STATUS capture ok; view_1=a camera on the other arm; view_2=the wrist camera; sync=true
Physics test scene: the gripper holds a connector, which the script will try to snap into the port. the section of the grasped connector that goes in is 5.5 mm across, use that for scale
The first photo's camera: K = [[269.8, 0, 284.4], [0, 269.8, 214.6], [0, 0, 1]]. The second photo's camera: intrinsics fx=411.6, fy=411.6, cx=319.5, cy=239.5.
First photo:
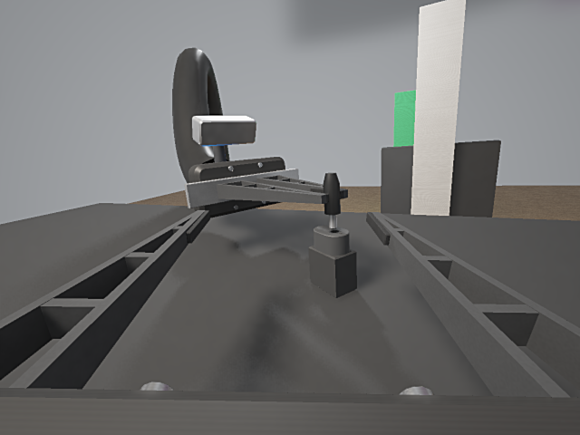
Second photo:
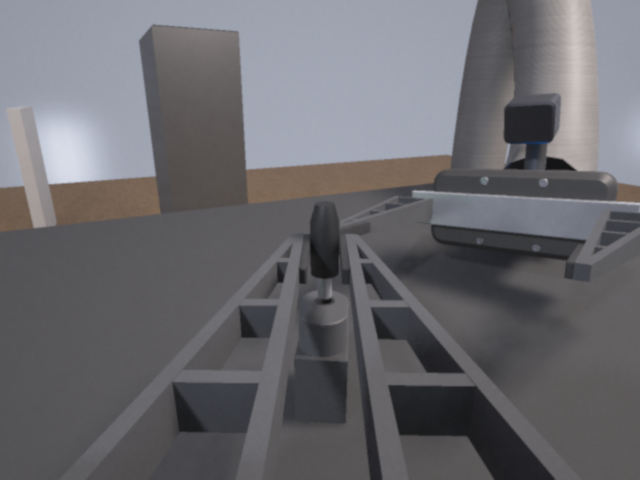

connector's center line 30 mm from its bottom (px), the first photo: [331, 186]
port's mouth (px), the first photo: [334, 231]
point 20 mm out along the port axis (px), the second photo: [325, 254]
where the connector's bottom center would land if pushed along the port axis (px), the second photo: [324, 302]
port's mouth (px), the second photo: [324, 300]
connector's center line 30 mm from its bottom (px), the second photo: [324, 226]
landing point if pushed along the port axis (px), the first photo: [333, 231]
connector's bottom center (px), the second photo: [324, 297]
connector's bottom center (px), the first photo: [333, 228]
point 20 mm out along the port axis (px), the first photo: [333, 203]
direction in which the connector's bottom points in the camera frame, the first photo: [0.09, 0.97, 0.22]
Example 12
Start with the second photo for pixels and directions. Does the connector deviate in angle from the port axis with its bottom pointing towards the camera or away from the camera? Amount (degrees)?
away, 2 deg
